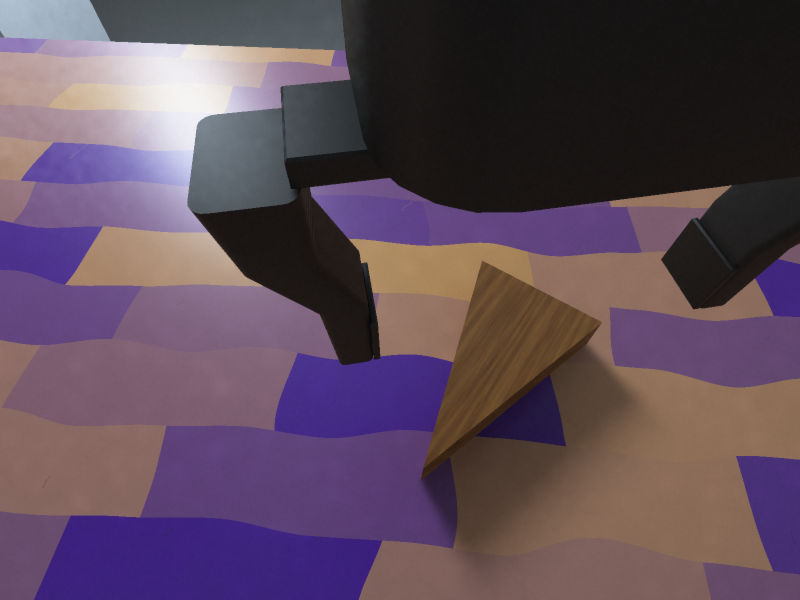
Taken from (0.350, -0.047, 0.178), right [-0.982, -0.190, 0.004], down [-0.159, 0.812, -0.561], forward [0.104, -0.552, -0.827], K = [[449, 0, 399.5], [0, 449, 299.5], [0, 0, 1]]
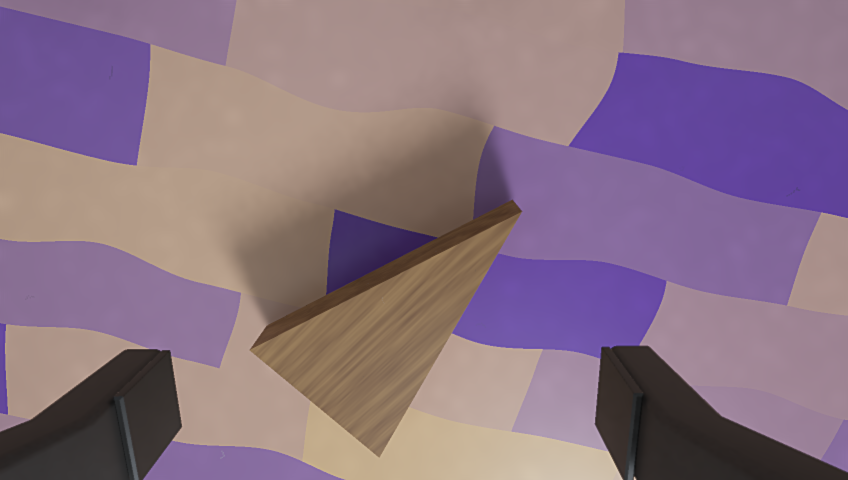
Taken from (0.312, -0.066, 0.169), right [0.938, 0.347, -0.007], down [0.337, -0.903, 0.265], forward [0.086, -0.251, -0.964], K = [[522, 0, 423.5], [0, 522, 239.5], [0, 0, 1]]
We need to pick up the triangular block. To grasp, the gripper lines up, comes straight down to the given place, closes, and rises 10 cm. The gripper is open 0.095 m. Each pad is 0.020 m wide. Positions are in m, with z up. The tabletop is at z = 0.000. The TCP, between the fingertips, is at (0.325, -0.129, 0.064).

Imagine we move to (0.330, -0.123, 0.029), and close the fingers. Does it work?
No
